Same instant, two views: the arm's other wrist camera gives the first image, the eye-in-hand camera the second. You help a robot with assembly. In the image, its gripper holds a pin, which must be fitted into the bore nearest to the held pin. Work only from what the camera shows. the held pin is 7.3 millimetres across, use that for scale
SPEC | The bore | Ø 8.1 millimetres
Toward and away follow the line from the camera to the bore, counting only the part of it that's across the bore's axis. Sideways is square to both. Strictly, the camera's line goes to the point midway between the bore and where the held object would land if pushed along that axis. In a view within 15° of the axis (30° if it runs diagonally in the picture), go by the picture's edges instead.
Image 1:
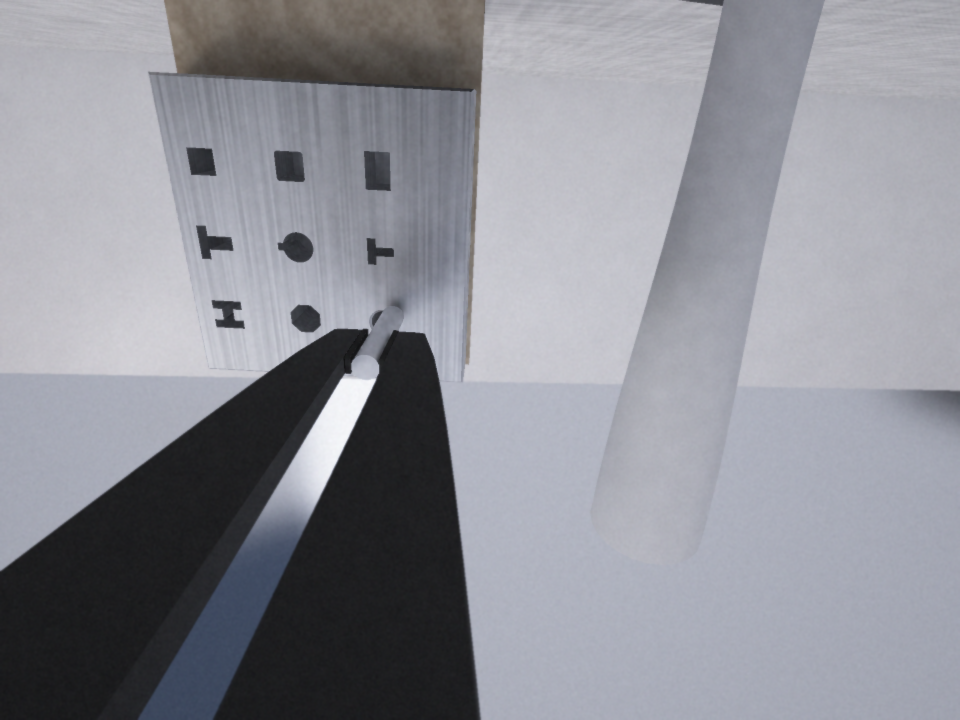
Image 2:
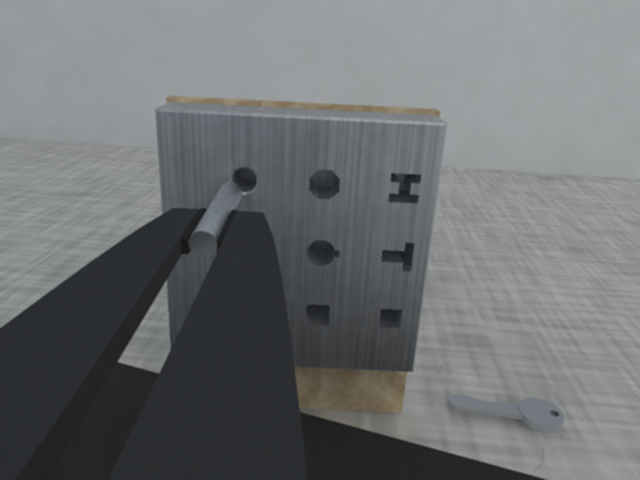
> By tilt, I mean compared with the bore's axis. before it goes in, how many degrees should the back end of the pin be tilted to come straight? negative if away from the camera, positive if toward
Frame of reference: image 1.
-2.2°
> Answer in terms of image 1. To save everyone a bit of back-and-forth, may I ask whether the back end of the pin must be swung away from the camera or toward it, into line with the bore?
Away
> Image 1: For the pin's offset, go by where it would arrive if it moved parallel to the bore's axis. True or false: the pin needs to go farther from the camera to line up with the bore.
True
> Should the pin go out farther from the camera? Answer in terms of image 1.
Yes
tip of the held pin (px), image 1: x=392, y=316
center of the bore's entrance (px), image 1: x=383, y=323
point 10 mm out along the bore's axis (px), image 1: x=377, y=334
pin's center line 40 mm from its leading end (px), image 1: x=366, y=365
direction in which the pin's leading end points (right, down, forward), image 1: [0.02, -0.40, 0.92]
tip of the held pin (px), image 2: x=231, y=192
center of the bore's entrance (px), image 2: x=244, y=180
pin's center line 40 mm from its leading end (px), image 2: x=204, y=241
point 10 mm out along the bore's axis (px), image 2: x=239, y=188
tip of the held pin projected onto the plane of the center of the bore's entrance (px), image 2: x=232, y=190
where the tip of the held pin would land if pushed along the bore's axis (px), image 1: x=394, y=313
